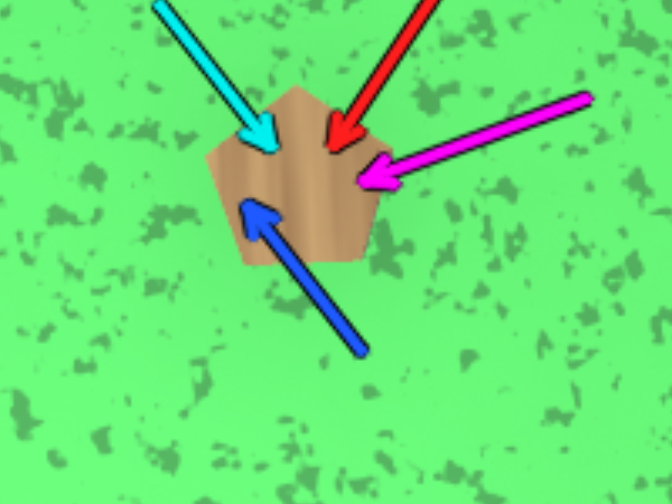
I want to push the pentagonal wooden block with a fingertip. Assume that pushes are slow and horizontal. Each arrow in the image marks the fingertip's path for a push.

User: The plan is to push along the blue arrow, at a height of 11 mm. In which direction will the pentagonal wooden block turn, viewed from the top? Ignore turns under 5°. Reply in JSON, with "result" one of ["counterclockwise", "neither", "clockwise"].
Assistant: {"result": "clockwise"}
